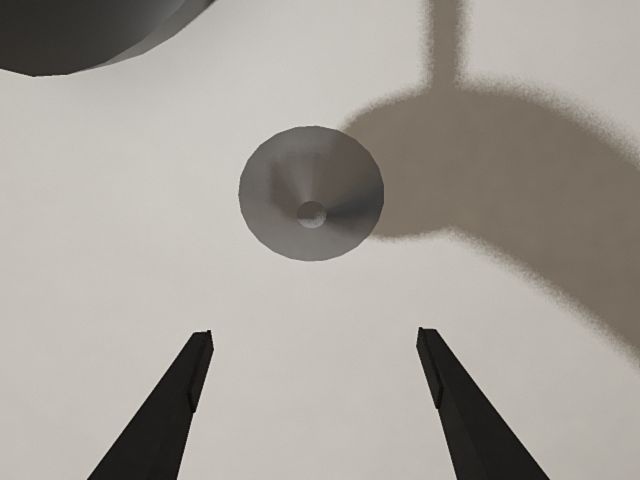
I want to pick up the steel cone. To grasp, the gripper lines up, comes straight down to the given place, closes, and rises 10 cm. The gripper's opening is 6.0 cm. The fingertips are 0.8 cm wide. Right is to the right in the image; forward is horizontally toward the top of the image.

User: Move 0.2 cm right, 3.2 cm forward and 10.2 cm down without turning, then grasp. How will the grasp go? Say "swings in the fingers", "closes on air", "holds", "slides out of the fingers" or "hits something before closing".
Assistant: closes on air

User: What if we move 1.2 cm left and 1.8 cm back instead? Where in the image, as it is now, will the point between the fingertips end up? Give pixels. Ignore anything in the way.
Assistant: (278, 383)

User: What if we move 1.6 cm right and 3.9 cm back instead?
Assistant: (363, 427)
